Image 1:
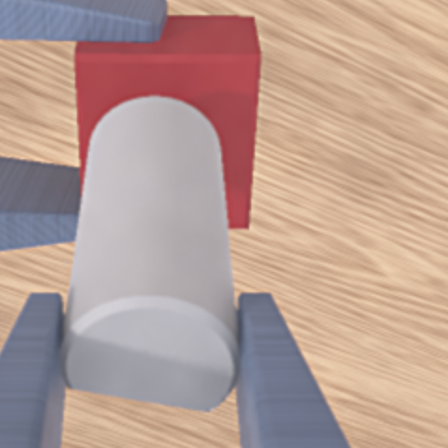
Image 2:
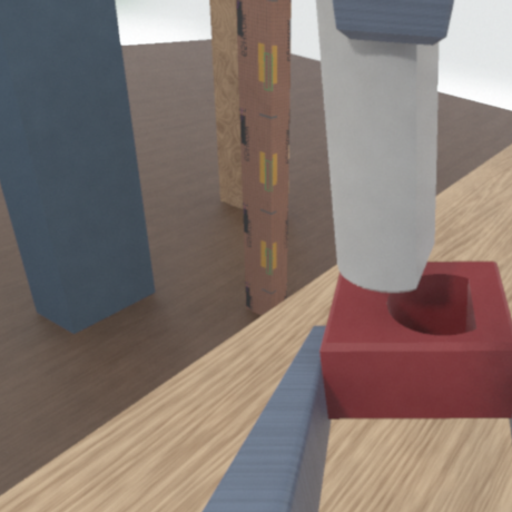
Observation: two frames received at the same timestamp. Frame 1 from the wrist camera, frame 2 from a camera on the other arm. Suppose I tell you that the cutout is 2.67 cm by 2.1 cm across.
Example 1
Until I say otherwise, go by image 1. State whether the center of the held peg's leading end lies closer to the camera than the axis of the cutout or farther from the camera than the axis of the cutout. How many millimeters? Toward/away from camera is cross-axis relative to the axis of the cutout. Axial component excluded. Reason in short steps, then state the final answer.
Image 1: tip at (154, 151), cutout at (156, 170)
Image 2: tip at (394, 264), cutout at (441, 301)
Let g be the gap along the axis, d the offset away from image 1's camera, and s the offset to the right in image 1
s ≈ -0.5 mm
In image 1 it looks -3.7 mm out along the axis: 0.53 g + 0.85 d = -3.7
In image 2 it looks 8.4 mm out along the axis: 0.83 g + 0.01 d + 0.56 s = 8.4
Solving: g = 10.6 mm, d = -11.0 mm
Final answer: Closer, 11.0 mm
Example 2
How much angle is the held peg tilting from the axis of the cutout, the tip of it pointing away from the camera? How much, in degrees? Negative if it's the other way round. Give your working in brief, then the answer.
If it were straight, the held peg would be seen about 31° from end-on
It's seen about 31° from end-on
Its tail end leans 31 - 31 = 0°
Final answer: 0
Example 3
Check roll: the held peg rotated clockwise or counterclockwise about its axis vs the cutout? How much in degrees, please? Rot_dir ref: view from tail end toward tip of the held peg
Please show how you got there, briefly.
Across its tip, its midline runs from (96, 140) to (211, 162)
Matched to the cutout, that would run from (95, 151) to (213, 152)
So it's rolled about 12° clockwise
Final answer: Clockwise, 12°
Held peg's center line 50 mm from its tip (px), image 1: (150, 320)
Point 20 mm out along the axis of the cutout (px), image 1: (154, 223)
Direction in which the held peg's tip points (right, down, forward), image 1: [0.04, -0.54, 0.84]
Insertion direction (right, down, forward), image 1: [0.05, -0.53, 0.85]
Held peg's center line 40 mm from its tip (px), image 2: (390, 89)
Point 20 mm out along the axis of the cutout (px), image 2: (442, 228)
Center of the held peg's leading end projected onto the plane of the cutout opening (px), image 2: (395, 302)
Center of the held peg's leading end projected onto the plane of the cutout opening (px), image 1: (155, 125)
